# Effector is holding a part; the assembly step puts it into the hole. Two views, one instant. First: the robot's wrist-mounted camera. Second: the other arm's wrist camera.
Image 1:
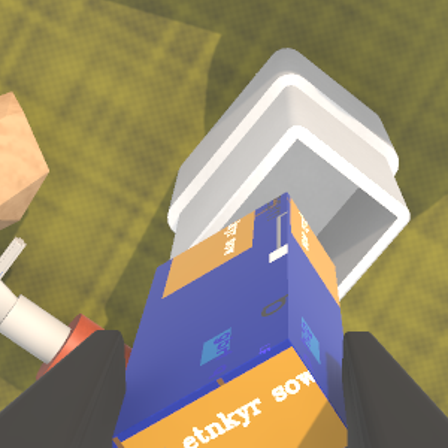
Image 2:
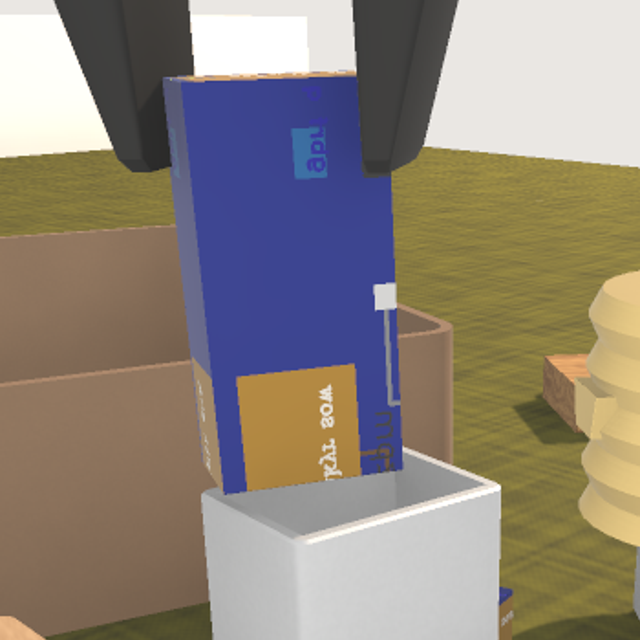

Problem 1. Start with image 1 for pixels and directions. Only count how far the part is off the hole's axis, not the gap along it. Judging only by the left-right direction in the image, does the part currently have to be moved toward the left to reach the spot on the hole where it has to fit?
No
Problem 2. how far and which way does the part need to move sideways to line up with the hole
6 mm right
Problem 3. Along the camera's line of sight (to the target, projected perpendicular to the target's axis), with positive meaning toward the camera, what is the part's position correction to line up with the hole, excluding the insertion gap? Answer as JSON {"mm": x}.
{"mm": 1}
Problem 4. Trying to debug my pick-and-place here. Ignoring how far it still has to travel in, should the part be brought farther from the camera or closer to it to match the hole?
Closer
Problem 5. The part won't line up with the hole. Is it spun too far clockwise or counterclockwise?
It's spun 19° too far clockwise.
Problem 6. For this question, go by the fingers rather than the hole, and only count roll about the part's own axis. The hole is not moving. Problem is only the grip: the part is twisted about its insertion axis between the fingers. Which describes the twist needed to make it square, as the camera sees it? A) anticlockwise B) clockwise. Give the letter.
B
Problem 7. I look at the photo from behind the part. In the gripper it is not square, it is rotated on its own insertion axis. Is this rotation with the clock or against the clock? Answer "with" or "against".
against
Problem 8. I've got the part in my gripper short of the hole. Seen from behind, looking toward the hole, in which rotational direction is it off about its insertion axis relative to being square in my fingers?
Counter-clockwise
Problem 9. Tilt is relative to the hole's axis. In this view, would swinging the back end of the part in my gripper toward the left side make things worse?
Yes
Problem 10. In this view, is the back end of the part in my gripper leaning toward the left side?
Yes
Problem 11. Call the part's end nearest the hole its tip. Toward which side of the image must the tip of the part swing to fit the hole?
Left
